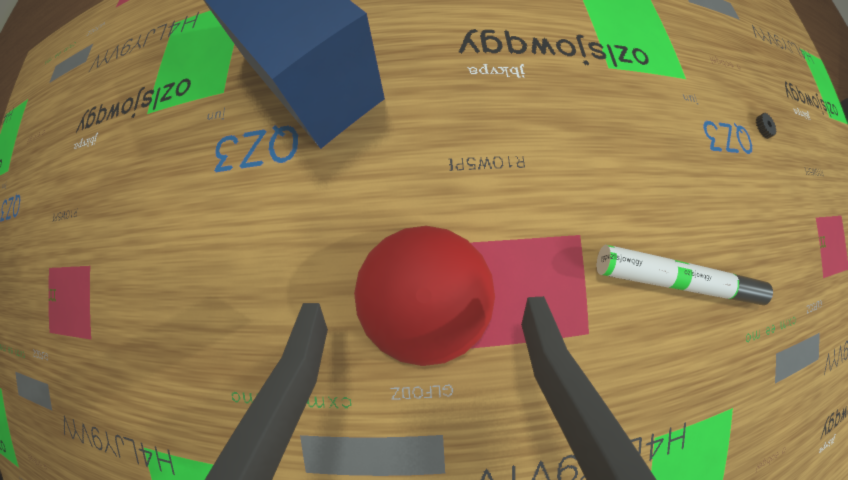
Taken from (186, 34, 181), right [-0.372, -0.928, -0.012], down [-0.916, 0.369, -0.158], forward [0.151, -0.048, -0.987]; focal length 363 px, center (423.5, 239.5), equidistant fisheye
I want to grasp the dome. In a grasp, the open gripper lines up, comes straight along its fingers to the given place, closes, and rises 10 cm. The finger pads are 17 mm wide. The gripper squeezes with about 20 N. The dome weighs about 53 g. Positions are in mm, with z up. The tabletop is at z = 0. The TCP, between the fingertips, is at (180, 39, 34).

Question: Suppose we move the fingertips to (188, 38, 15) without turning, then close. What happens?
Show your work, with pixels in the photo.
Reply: Open fingertips: (329, 297) and (508, 292)
Their height above the table: 15 mm
Way in: clear.
The fingers overlap it by 24 mm from their tips.
Width at the pads: 64 mm
Once gripped, the pads press on it about 15° from head-on.
Weight: about 53 g
Center of mass: (424, 295)
The pads can hold that.
Answer: It's held firmly, and lifts cleanly.

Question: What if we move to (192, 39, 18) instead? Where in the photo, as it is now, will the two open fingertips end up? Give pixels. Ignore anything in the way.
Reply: (324, 290) and (505, 286)

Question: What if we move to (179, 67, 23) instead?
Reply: (277, 336) and (459, 337)
